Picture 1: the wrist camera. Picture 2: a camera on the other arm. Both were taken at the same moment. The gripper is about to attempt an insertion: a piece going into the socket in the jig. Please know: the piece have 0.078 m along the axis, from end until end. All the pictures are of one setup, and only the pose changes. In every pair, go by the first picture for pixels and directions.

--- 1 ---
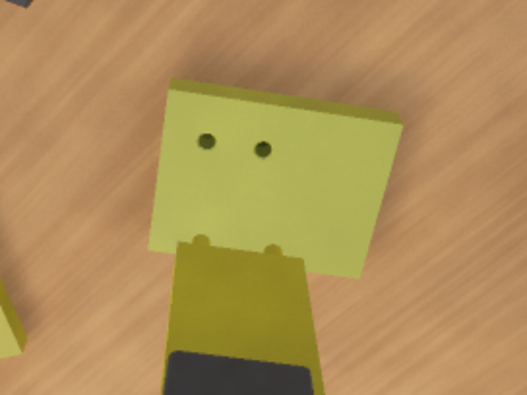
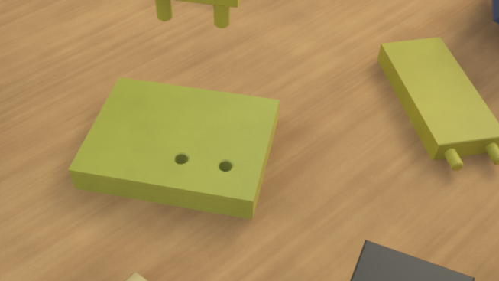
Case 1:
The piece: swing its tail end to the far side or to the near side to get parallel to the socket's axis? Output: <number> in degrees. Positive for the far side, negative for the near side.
0

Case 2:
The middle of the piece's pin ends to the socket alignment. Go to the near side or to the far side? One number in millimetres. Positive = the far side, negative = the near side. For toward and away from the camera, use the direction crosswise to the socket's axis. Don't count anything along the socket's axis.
0.1

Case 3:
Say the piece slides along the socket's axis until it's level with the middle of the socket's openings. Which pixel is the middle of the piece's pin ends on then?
(234, 145)

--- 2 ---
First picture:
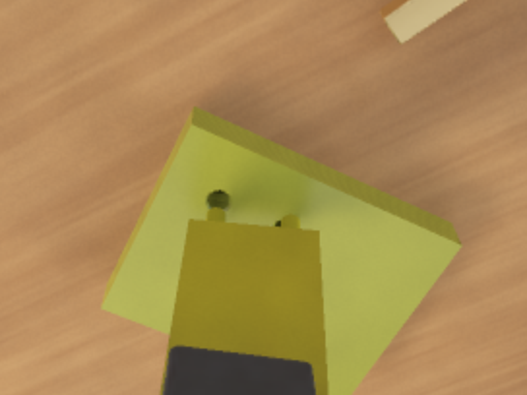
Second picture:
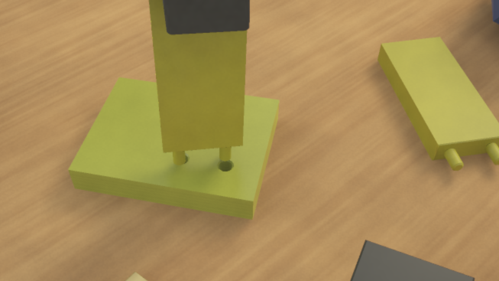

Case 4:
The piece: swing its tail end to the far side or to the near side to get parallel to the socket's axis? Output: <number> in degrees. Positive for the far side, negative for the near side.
-5

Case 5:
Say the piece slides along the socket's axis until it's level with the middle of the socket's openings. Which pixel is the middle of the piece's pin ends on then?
(253, 215)
